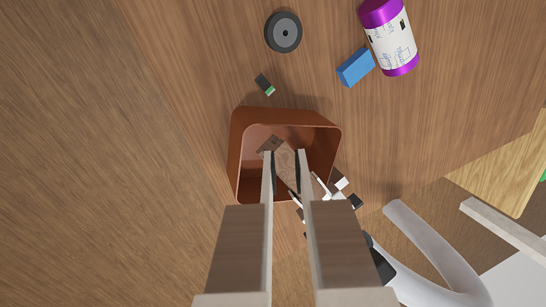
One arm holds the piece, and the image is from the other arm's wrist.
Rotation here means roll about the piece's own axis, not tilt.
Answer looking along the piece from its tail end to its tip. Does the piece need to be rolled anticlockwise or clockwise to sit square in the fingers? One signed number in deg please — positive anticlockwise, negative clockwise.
+11

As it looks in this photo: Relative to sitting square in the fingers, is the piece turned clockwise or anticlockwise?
anticlockwise
